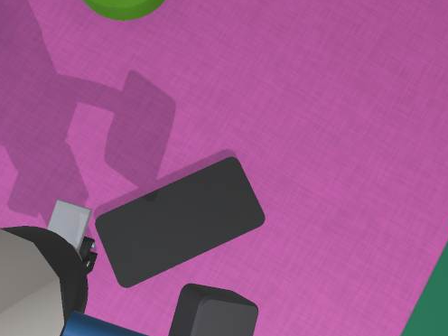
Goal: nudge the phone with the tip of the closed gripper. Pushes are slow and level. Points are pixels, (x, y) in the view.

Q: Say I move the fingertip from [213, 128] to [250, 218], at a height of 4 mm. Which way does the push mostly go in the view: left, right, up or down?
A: down

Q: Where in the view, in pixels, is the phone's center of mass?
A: [180, 220]

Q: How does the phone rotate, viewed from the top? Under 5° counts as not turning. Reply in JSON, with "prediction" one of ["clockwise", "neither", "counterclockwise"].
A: {"prediction": "clockwise"}
